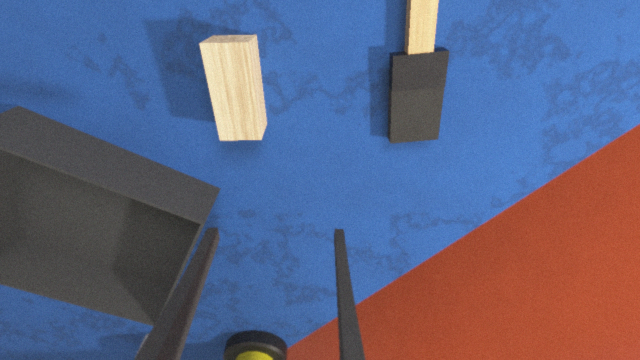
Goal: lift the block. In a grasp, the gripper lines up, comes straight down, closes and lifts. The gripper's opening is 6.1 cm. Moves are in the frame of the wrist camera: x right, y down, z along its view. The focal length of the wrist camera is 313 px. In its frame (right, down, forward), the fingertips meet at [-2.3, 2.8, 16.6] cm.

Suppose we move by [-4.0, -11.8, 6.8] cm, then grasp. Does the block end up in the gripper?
Yes.

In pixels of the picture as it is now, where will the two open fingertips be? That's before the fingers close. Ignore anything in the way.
[194, 59] and [276, 60]

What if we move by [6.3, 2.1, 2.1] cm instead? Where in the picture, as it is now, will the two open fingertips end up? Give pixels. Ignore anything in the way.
[336, 262] and [438, 262]

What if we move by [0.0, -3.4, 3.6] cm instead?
[236, 170] and [331, 171]
